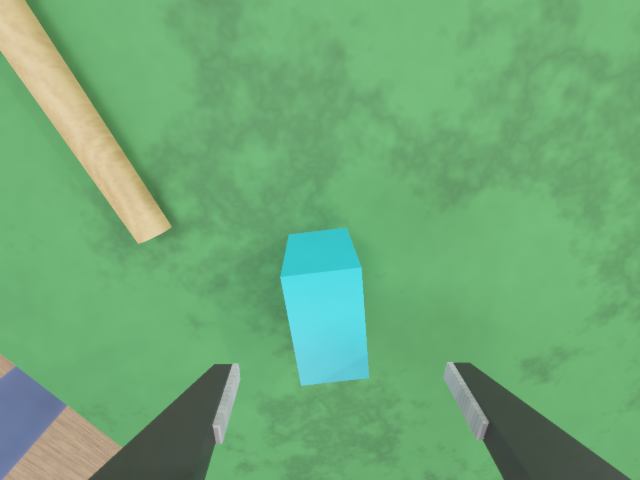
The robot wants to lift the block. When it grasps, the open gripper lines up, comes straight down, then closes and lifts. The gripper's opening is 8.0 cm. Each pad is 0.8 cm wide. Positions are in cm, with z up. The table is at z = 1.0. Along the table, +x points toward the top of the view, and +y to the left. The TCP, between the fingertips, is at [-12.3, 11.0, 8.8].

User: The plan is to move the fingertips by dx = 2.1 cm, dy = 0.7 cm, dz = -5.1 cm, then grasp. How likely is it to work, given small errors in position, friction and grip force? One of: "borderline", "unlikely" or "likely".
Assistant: likely

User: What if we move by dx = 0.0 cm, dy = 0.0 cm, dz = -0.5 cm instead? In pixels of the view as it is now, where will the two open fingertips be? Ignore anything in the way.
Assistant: [242, 360] and [438, 359]

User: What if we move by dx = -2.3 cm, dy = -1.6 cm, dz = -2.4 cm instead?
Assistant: [287, 366] and [446, 365]

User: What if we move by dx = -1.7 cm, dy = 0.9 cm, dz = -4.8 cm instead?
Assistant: [247, 326] and [388, 326]

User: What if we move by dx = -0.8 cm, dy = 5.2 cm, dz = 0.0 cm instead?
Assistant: [107, 390] and [313, 388]

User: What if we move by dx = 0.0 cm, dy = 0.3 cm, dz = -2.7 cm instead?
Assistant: [247, 324] and [413, 324]

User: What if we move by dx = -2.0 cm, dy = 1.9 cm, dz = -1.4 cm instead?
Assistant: [208, 381] and [383, 379]

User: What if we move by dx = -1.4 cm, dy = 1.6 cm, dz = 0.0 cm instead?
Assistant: [203, 398] and [401, 396]
